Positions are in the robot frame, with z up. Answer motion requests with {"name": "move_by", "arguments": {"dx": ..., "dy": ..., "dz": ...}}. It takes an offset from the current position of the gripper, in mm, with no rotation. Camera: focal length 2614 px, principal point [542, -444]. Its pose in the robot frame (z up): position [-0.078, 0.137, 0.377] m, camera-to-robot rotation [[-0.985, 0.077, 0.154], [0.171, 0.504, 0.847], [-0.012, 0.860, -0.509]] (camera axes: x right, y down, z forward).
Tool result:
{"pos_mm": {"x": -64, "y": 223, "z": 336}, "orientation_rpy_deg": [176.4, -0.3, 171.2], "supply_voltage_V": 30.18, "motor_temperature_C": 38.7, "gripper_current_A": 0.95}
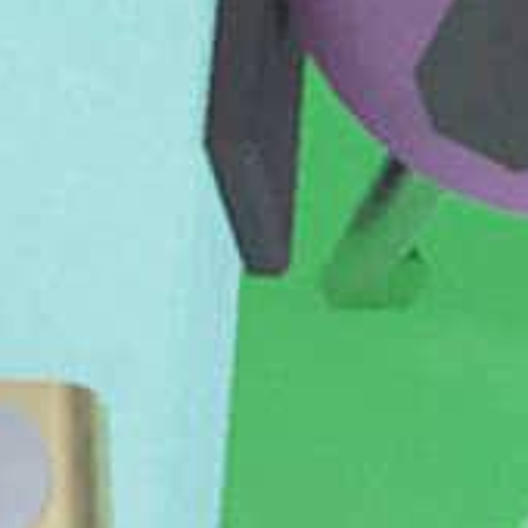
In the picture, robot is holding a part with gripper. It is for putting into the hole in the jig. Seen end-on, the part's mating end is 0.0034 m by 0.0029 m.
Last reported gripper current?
0.95 A
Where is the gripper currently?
{"x": -64, "y": 223, "z": 336}
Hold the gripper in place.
{"name": "move_by", "arguments": {"dx": 0, "dy": 0, "dz": 0}}
